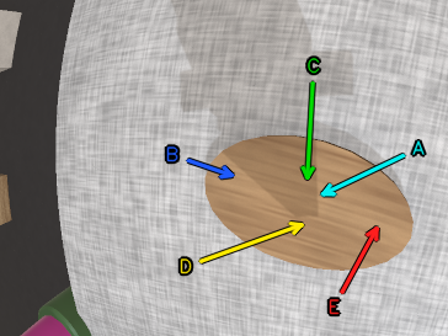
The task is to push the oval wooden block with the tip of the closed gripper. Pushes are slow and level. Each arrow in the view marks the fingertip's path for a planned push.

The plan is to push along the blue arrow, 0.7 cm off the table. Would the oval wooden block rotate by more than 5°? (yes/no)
no
